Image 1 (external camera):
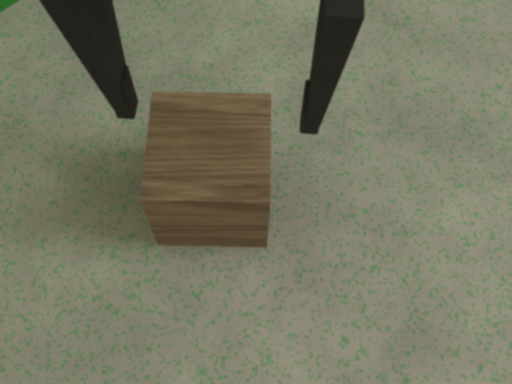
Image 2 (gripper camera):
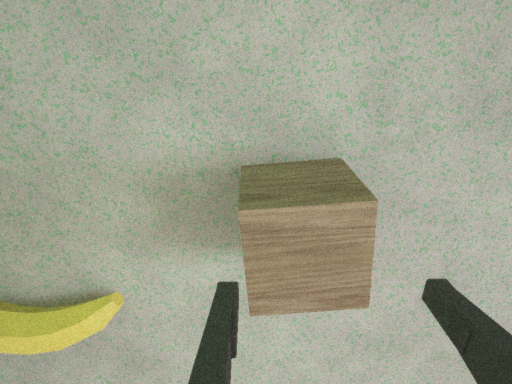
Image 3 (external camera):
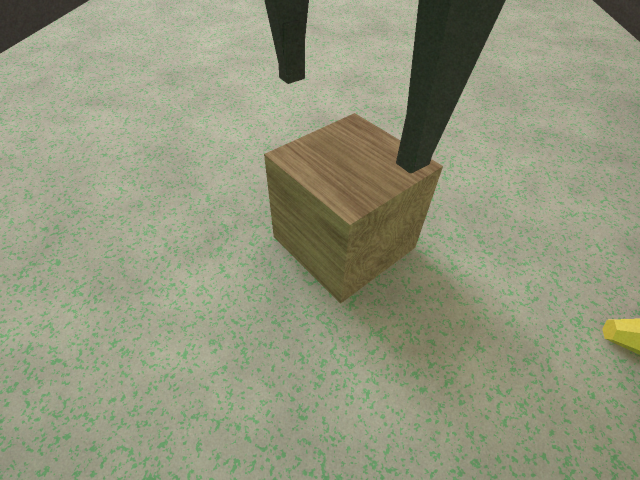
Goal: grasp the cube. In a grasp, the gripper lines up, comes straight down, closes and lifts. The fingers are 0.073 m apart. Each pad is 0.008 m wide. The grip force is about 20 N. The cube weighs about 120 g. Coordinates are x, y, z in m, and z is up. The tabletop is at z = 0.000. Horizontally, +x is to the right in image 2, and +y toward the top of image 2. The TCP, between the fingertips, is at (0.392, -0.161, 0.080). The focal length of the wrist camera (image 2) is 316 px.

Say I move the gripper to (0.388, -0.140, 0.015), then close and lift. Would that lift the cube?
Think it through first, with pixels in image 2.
Open fingertips: (233, 180) and (364, 179)
Their height above the table: 0.015 m
Way in: clear.
The fingers overlap it by 0.044 m from their tips.
Width at the pads: 0.059 m
Once gripped, the pads press on it head-on.
Weight: about 120 g
Center of mass: (299, 230), 0.024 m horizontally from the middle of where it's gripped
The pads can hold that.
Answer: Yes

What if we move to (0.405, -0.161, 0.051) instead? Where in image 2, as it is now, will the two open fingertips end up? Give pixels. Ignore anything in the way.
(267, 249) and (419, 246)

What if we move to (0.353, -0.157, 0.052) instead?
(156, 242) and (311, 240)

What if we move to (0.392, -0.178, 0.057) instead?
(241, 285) and (391, 283)

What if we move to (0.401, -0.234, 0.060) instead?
(257, 372) and (391, 369)
